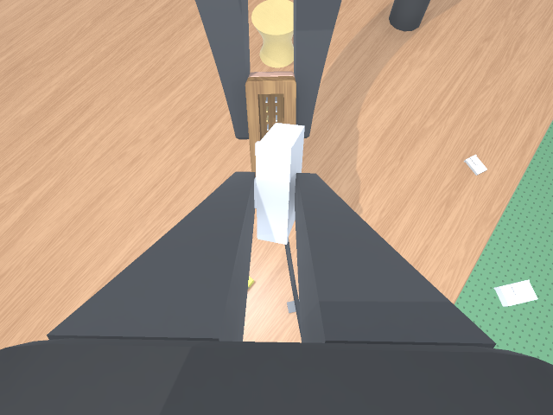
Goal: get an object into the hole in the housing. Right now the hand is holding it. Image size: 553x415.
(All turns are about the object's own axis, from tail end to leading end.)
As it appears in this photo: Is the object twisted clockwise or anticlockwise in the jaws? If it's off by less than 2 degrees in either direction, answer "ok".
ok
